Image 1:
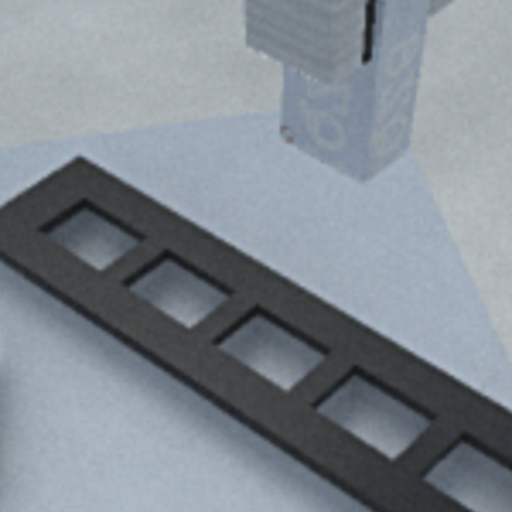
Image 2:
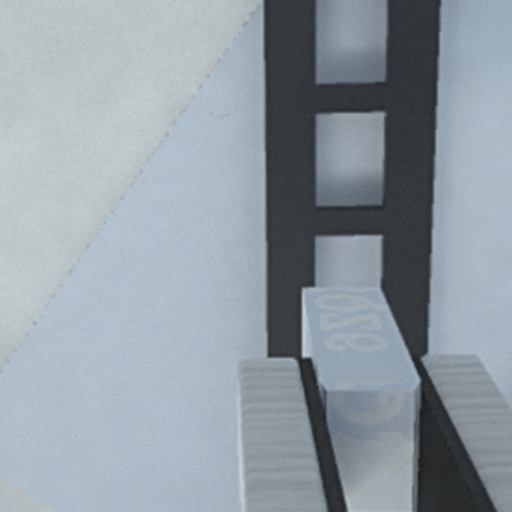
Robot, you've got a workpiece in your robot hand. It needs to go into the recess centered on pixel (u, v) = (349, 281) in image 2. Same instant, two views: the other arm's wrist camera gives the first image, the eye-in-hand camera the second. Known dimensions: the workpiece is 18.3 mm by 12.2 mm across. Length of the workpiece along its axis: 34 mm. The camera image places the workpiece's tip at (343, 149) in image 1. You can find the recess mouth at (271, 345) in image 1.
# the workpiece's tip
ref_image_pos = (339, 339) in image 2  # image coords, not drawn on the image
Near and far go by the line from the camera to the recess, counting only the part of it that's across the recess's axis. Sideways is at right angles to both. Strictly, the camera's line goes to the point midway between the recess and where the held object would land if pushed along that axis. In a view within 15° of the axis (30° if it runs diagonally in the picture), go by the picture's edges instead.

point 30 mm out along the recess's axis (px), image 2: (373, 342)
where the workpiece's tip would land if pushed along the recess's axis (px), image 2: (309, 244)
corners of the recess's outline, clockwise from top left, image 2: (315, 236), (384, 235), (382, 325), (315, 327)
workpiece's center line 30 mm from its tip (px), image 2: (365, 435)
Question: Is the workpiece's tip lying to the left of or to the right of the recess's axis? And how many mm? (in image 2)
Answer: left, 5.3 mm
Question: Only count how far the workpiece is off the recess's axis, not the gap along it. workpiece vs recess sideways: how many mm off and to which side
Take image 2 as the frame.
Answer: 5.3 mm, left
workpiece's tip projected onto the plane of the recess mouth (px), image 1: (331, 343)
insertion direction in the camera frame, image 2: [0.00, -0.24, 0.97]
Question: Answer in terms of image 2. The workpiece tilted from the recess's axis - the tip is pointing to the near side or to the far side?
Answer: far side
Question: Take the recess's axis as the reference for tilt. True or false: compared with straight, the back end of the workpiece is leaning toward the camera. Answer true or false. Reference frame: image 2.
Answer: true
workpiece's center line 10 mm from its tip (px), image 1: (348, 98)
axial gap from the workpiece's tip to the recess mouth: 47.1 mm
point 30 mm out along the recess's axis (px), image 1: (271, 230)
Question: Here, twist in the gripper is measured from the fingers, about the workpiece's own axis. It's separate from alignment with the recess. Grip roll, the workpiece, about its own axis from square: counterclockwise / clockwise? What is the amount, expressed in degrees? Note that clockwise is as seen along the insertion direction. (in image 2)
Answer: 0 degrees
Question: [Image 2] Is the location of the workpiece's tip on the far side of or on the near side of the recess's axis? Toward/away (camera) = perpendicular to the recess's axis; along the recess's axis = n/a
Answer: near side
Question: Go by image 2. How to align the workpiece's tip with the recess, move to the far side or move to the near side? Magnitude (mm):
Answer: far side, 11.1 mm
